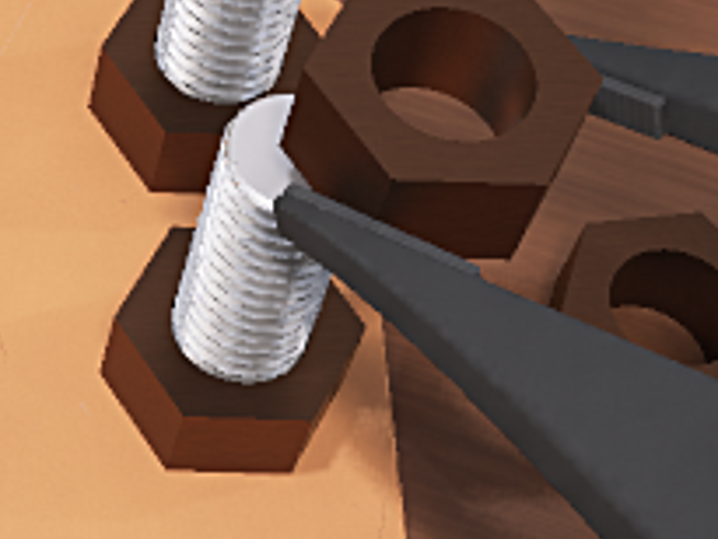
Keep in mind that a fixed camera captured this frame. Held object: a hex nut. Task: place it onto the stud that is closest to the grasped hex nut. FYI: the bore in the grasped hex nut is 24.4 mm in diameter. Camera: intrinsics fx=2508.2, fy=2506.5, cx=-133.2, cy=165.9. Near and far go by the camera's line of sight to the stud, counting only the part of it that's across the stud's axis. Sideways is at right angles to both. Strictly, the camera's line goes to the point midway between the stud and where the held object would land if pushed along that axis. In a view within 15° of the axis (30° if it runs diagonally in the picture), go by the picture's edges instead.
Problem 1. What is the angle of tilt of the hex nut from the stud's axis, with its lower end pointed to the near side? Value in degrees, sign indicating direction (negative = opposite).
0
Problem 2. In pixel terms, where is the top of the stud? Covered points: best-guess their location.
(298, 151)
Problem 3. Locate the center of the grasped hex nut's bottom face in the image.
(422, 152)
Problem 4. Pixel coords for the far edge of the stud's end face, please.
(318, 100)
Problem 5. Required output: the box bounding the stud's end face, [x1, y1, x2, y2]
[229, 95, 367, 208]
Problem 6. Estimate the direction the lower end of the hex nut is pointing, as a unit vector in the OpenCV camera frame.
[-0.04, 0.56, 0.83]
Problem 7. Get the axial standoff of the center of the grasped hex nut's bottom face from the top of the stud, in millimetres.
8.9 mm
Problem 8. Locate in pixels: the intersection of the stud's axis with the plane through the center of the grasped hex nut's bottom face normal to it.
(309, 118)
